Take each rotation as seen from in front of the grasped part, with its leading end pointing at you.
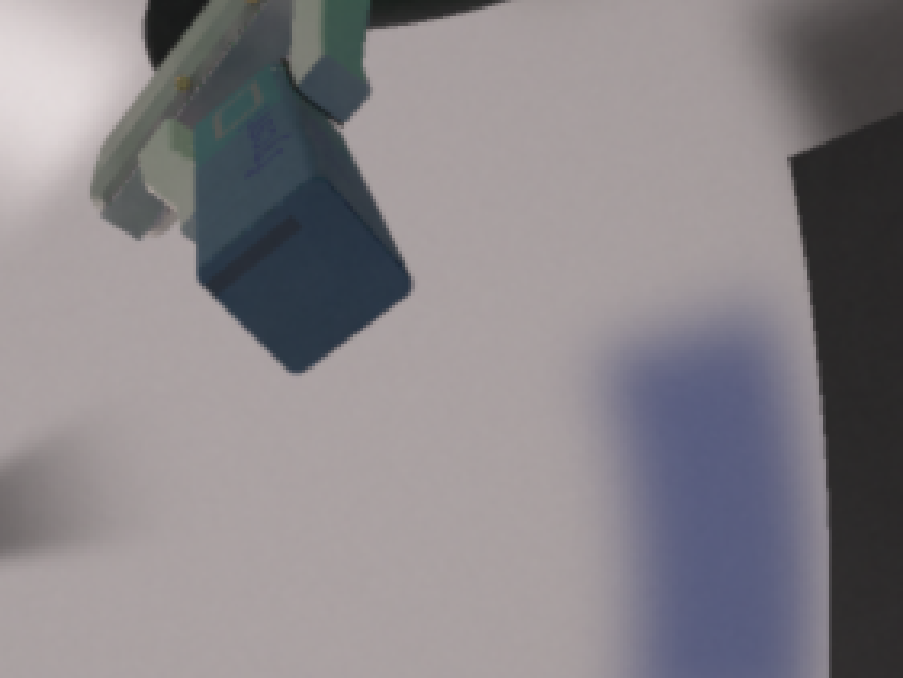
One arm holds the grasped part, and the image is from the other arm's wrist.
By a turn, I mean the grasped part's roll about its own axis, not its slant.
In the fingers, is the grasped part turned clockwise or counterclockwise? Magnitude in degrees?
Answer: clockwise, 11 deg
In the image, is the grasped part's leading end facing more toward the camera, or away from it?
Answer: toward
